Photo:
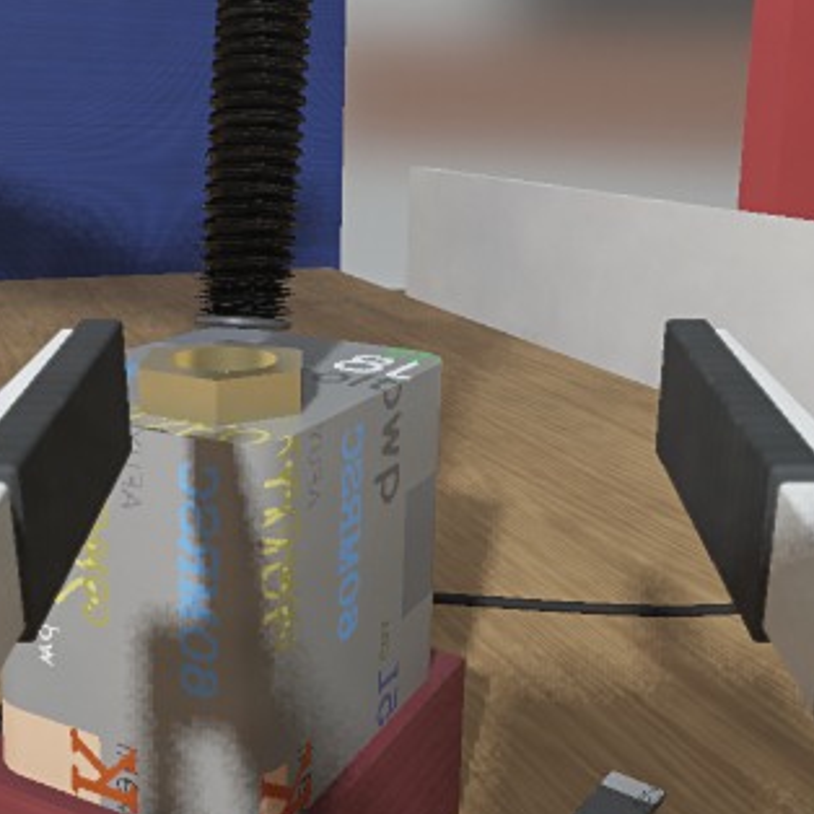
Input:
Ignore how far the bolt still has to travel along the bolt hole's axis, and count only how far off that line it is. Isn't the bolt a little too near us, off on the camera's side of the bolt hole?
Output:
No
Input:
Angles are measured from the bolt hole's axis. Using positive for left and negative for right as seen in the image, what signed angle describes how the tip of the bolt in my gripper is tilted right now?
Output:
4°
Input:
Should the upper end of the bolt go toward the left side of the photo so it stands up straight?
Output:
Yes
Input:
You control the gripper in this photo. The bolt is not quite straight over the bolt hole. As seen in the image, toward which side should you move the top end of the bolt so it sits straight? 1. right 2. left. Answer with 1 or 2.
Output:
2
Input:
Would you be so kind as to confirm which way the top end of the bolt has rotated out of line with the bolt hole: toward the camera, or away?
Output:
Away
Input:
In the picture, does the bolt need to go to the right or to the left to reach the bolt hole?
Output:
It needs to go to the left.
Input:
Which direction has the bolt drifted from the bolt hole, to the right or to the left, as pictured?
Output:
It has drifted to the right.
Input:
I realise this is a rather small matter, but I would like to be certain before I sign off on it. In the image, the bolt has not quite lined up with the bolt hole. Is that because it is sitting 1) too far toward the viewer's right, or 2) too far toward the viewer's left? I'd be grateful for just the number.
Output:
1
